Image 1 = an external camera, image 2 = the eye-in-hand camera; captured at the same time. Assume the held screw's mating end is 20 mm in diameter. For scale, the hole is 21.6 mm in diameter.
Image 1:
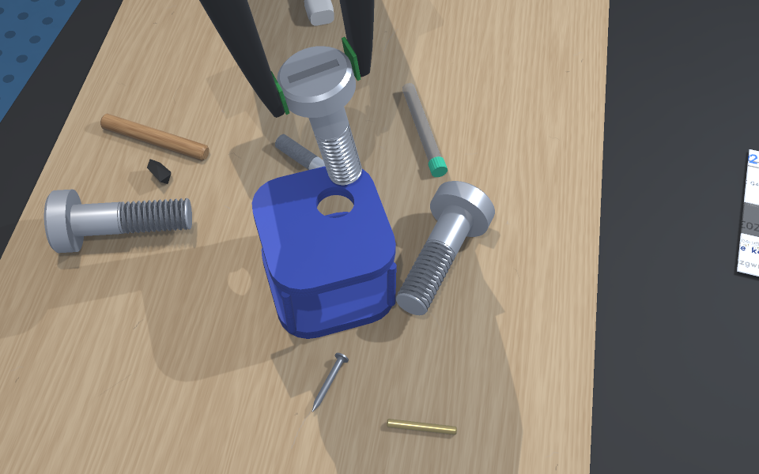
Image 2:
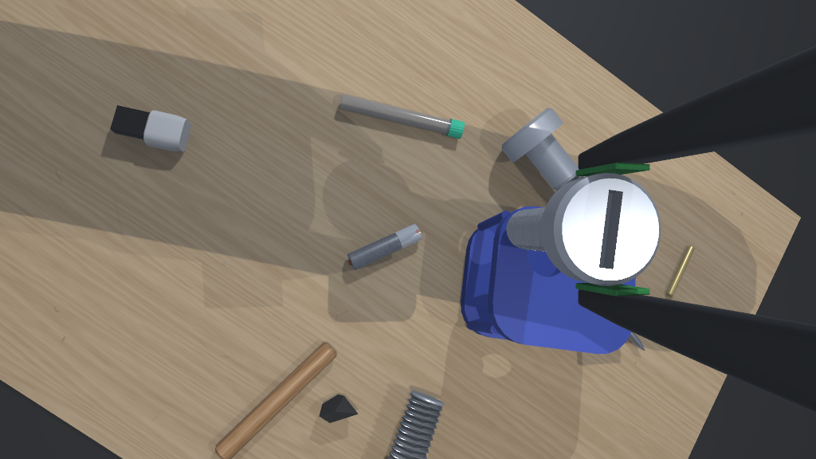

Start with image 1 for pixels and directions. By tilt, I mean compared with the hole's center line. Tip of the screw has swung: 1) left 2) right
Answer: 2
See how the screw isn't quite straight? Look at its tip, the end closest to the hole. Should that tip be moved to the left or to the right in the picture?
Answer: Left
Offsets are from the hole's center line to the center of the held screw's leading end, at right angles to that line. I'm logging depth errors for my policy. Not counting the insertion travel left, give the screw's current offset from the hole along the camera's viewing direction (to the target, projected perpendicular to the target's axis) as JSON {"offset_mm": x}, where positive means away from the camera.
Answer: {"offset_mm": 17.3}
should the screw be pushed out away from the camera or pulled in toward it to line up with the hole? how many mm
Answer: pulled in toward the camera, 17.3 mm
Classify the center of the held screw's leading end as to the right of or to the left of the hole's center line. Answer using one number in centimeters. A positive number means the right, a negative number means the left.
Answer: +0.69
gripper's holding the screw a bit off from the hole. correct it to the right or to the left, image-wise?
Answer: to the left
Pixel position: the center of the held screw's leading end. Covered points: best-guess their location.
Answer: (345, 172)
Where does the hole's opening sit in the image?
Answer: (335, 202)
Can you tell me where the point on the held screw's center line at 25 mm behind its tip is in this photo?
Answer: (336, 144)
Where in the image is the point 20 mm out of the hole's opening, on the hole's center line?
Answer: (333, 180)
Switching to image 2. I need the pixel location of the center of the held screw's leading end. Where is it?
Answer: (524, 229)
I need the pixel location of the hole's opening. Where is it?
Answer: (547, 255)
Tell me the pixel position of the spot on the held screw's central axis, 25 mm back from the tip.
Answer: (544, 229)
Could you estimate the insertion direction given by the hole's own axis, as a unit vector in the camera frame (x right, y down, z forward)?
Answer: [-0.18, 0.15, 0.97]
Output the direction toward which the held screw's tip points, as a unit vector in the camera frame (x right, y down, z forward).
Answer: [-0.11, 0.00, 0.99]
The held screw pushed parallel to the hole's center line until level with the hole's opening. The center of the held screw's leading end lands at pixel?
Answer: (521, 230)
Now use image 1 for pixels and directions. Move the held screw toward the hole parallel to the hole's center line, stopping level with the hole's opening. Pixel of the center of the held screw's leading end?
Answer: (345, 177)
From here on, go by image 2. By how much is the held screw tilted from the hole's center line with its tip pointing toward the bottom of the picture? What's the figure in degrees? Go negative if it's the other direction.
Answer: -7.1
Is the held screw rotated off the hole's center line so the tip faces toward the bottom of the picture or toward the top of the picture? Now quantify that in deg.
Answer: 7.1 degrees up
